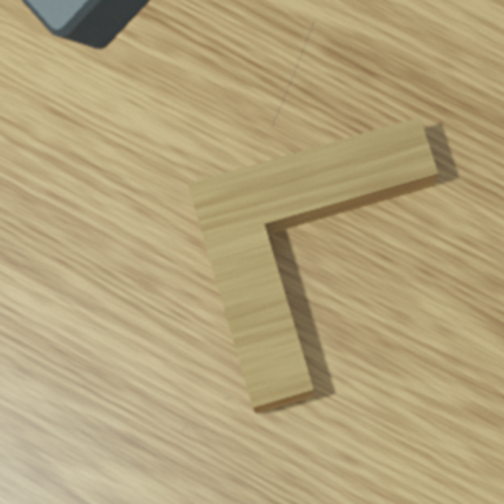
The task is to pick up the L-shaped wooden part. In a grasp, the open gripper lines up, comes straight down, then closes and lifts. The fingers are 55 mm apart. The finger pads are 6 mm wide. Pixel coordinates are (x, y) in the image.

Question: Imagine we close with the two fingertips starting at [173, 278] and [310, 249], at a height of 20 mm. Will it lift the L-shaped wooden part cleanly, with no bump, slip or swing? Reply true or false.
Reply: false
